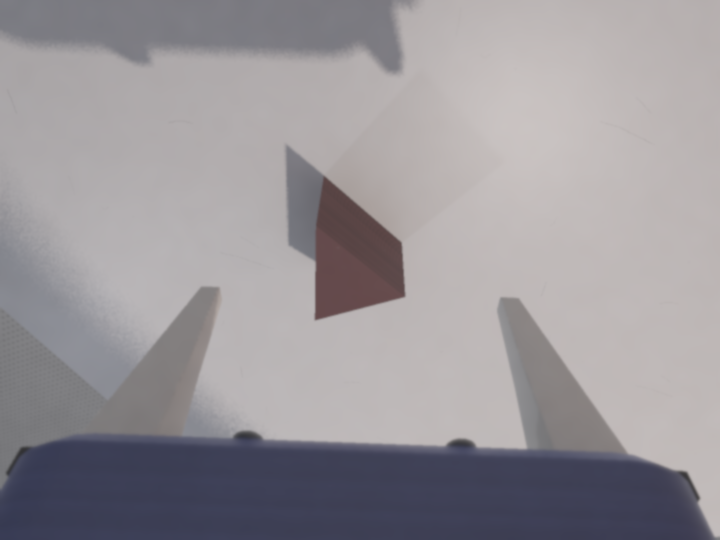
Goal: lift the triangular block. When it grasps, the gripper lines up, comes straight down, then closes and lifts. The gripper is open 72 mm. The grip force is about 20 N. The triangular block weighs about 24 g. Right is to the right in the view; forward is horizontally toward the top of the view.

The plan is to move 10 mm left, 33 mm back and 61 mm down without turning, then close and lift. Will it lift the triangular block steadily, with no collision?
Yes

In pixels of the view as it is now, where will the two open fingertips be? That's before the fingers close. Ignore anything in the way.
[244, 252] and [429, 259]

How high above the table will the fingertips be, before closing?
20 mm
